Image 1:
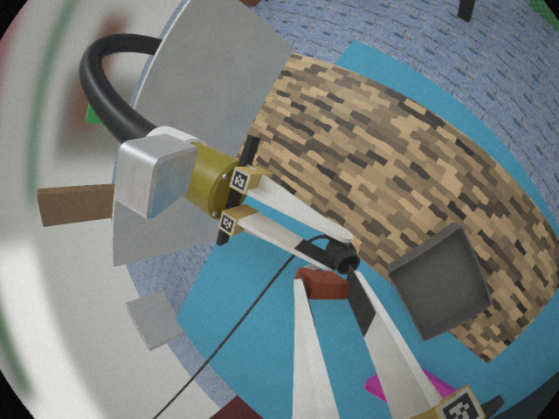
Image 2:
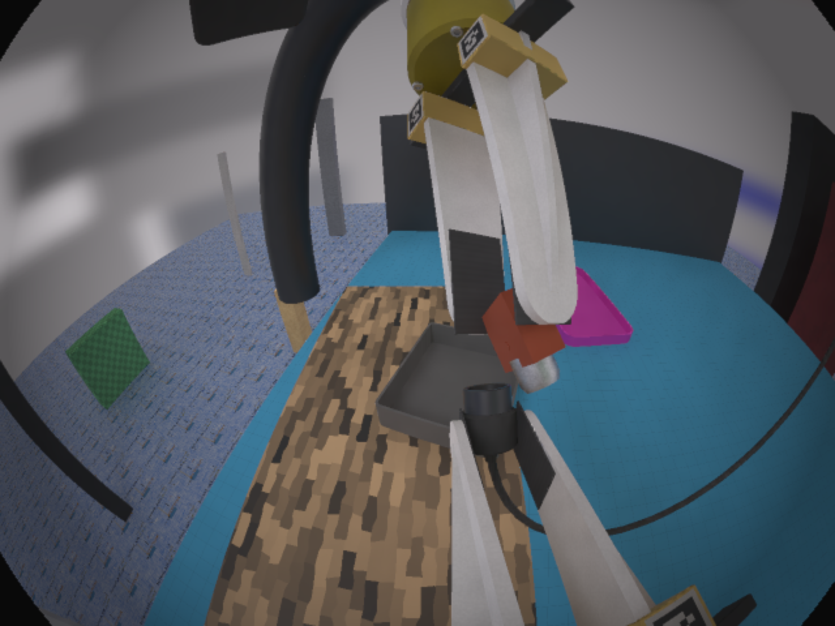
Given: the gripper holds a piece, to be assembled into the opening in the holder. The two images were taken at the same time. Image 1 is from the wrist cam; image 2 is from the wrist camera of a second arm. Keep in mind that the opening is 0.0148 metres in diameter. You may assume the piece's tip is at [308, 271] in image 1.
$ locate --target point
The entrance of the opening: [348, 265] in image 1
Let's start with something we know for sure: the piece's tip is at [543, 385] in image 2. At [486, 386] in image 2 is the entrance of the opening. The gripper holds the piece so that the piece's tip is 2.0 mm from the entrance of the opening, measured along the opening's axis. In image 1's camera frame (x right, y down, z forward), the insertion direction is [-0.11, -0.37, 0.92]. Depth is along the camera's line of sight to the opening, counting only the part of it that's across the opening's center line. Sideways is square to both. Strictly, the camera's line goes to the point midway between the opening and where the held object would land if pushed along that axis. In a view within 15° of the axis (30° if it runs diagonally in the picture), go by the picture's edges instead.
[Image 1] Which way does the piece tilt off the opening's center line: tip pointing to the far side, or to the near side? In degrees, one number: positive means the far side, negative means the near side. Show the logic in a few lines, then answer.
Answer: Tip at [308, 271]
20 mm back along its center line: [323, 285]
If it were straight, that would be at [315, 293]
The difference has a component of 2.1 px to the near side
At about 1.12 px/mm, that's 2.1 / 1.12 = 1.9 mm
Its tail end leans asin(1.9 / 20) = 5° that way, so its tip points to the far side
=> 5
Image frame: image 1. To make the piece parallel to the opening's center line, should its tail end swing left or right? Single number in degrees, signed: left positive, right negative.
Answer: 19
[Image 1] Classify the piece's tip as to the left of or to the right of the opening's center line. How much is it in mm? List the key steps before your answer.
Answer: Tip at [308, 271], opening at [348, 265]
Gap along the axis ≈ 2.0 mm
Pushed straight in, it lands at [307, 269]
Its miss has a component of 39.2 px left
Scale that way ≈ 1.46 px/mm
Offset = 39.2 / 1.46 = 26.8 mm
=> 26.8 mm left
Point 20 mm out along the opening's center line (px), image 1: [359, 284]
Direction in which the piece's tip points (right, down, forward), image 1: [-0.36, -0.13, 0.92]
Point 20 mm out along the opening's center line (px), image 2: [482, 333]
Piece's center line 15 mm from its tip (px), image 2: [522, 340]
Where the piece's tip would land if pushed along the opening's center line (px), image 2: [543, 392]
